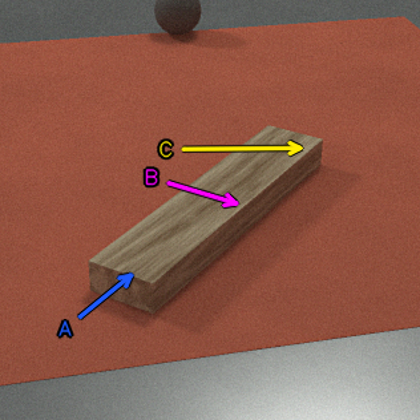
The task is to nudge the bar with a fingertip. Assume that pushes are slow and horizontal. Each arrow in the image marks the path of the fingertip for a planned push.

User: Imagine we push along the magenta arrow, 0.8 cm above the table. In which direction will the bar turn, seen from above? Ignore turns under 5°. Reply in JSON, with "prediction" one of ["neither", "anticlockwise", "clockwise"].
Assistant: {"prediction": "clockwise"}
